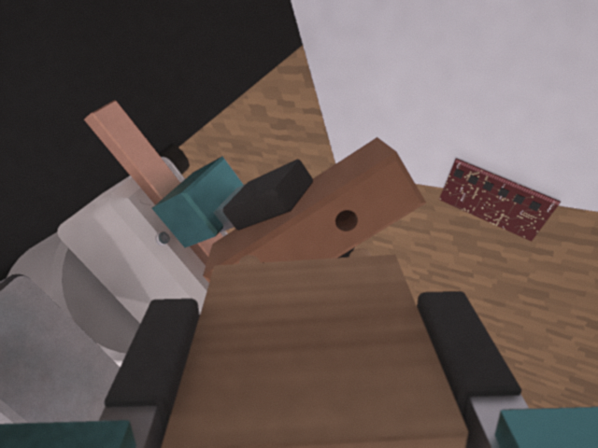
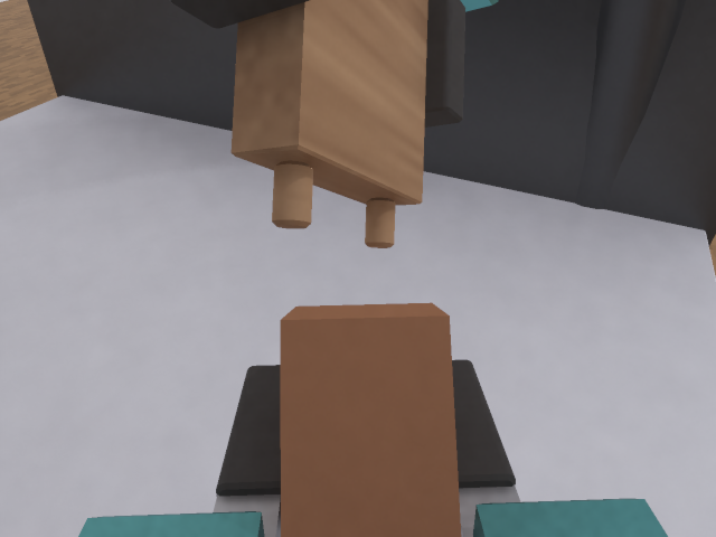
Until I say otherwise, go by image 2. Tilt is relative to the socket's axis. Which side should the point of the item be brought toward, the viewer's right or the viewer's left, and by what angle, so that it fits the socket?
The viewer's right, 4°

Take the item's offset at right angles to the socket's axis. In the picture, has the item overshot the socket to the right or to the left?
It has overshot to the left.

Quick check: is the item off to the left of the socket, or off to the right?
It's off to the left.

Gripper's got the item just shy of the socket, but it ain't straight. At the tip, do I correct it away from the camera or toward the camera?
Toward

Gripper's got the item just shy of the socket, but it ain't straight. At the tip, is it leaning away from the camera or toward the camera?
Away
